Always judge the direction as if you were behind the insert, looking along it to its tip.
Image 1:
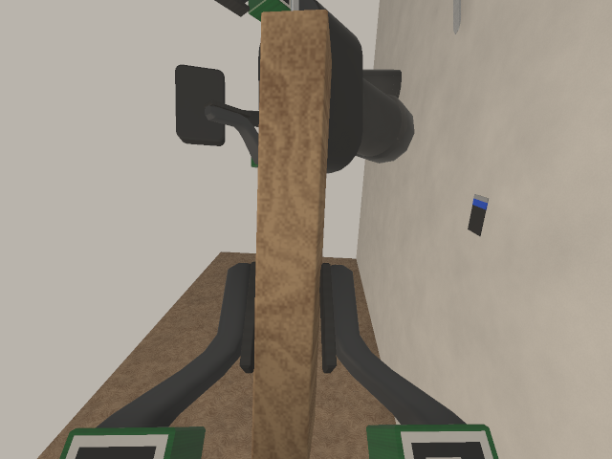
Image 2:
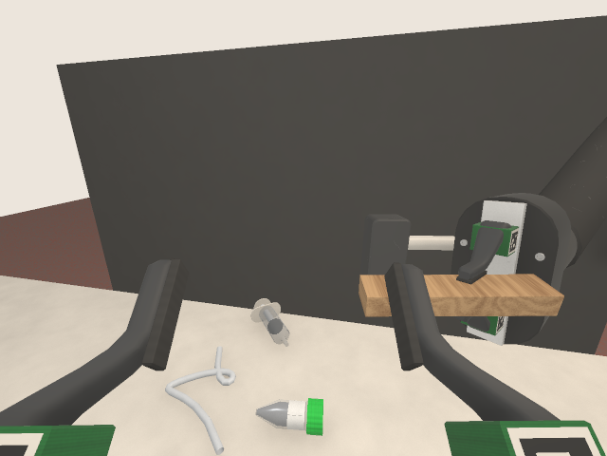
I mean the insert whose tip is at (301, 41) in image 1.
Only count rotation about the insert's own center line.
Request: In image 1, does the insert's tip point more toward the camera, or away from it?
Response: Away
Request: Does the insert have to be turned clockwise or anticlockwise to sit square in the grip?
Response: Clockwise
